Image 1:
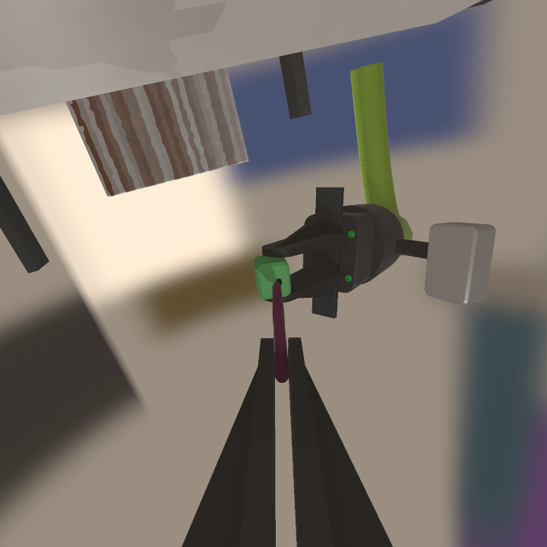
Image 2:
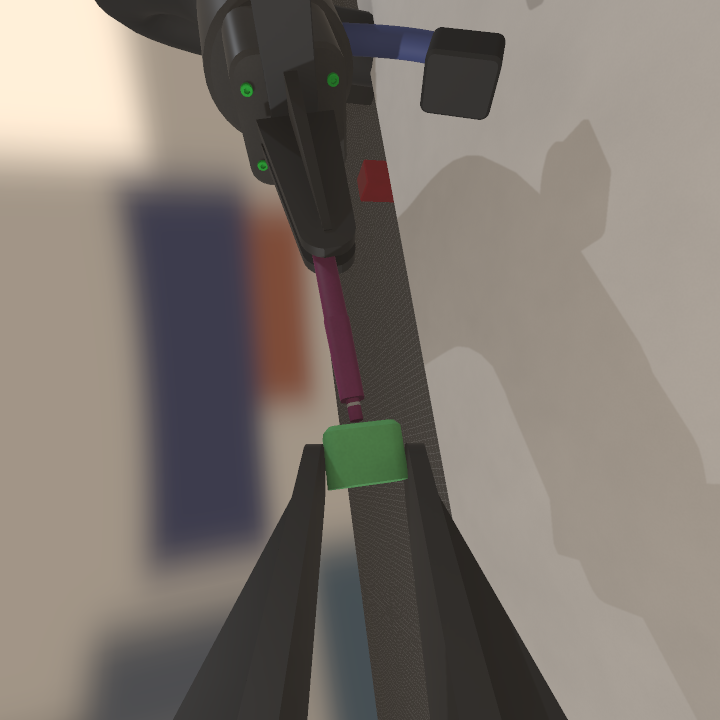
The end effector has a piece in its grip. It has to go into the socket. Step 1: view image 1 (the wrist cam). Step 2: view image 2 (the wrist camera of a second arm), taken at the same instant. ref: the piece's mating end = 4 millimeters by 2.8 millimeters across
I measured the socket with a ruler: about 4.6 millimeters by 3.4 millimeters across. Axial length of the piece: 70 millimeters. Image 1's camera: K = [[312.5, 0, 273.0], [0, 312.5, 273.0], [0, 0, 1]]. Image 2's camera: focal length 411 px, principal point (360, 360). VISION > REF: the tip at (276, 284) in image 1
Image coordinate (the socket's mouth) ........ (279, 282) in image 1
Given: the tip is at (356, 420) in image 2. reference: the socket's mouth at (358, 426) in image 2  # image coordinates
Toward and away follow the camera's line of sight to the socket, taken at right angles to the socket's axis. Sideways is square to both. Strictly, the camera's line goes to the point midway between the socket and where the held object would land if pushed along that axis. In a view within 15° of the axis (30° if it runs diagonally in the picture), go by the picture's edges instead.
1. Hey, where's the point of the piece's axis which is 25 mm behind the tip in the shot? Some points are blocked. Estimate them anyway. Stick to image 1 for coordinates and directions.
(277, 307)
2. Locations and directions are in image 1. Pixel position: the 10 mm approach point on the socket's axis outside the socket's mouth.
(282, 289)
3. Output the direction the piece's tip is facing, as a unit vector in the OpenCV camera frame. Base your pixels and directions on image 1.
[-0.02, -0.42, 0.91]
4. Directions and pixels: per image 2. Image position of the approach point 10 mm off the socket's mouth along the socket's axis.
(353, 392)
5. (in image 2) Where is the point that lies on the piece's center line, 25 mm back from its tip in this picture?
(341, 346)
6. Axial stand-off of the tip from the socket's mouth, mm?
2 mm
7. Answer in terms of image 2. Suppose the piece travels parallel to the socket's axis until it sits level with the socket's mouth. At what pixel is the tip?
(357, 427)
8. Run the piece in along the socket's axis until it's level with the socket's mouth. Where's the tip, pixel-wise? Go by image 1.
(275, 282)
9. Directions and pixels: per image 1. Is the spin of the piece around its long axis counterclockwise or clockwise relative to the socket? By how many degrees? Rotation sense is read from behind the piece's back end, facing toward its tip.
Hard to tell from this view: probably between 22° clockwise and 11° counterclockwise. I'd look again from closer, or from another side.
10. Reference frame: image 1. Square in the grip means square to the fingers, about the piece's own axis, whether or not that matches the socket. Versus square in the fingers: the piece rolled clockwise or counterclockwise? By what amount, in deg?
Can't tell exactly from this view: somewhere between 23° clockwise and 10° counterclockwise. I'd look again from closer, or from another side.
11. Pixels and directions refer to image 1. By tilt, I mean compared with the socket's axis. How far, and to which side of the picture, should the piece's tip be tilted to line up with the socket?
9° to the left
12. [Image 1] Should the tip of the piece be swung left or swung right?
It should be swung left.
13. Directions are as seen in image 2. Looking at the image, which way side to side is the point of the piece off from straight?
Right
